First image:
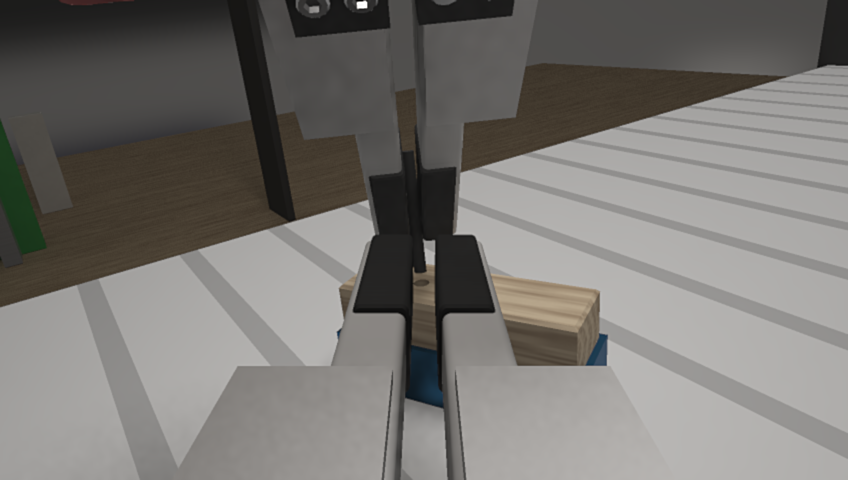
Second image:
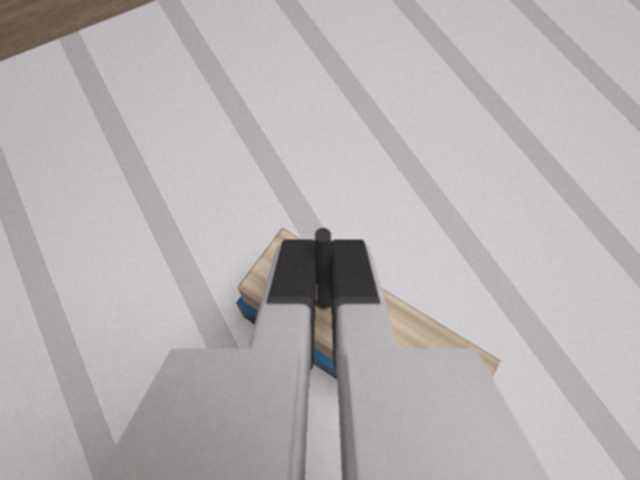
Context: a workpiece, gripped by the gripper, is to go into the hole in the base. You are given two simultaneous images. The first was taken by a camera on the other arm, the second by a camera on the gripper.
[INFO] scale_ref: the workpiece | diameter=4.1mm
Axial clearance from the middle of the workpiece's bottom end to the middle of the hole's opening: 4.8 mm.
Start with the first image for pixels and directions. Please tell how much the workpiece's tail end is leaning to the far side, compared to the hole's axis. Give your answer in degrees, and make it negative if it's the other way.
8.1
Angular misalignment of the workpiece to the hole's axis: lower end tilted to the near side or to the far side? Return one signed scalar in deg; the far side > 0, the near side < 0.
-8.1
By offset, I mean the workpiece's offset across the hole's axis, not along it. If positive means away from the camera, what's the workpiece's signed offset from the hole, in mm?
-1 mm
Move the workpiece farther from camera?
Yes
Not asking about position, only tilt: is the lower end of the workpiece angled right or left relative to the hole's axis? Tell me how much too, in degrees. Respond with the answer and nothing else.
0.4° right
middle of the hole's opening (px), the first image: (421, 283)
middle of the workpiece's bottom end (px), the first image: (420, 271)
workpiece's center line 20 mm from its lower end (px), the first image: (413, 211)
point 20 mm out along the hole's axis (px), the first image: (415, 226)
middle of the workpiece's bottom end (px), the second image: (323, 302)
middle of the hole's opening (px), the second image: (323, 302)
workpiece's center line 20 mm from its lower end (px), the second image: (323, 272)
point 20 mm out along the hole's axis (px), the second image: (323, 282)
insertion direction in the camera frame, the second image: [0.00, 0.39, 0.92]
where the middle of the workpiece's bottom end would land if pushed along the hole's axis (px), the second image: (323, 307)
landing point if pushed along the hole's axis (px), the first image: (421, 284)
